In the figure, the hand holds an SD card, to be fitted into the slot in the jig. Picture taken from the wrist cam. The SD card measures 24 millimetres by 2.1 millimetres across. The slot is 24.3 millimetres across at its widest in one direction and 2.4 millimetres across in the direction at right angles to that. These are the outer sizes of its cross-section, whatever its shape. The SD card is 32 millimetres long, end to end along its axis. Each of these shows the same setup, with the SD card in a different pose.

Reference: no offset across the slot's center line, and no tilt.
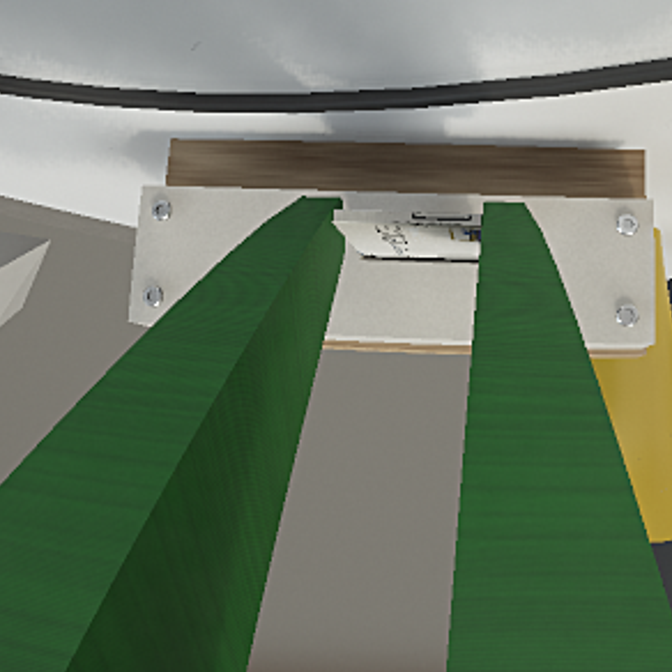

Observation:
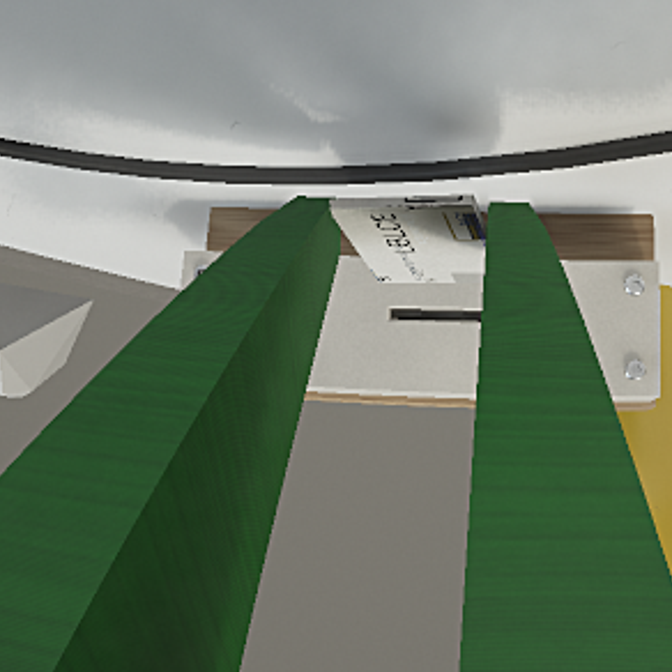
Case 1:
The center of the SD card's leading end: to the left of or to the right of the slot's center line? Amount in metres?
0.001 m right
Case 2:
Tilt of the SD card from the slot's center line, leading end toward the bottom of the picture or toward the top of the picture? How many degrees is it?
10 deg down
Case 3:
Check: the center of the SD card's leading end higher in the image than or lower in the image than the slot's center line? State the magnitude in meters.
0.004 m higher
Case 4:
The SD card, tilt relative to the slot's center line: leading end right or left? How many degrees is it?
7 deg right

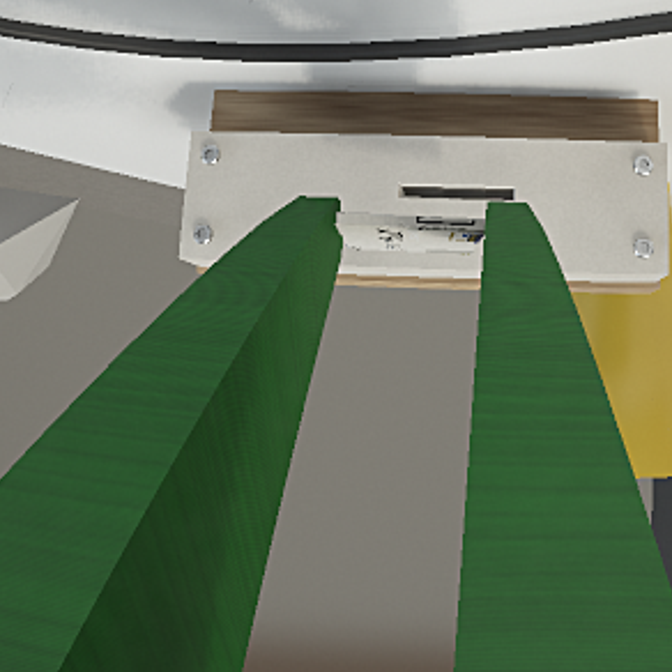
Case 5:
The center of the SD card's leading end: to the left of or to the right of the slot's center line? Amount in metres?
0.008 m left
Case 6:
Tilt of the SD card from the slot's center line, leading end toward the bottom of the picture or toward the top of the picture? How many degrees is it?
1 deg up
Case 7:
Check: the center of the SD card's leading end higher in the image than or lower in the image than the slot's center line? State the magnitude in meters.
0.014 m lower
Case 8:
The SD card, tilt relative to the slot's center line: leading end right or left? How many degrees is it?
6 deg left
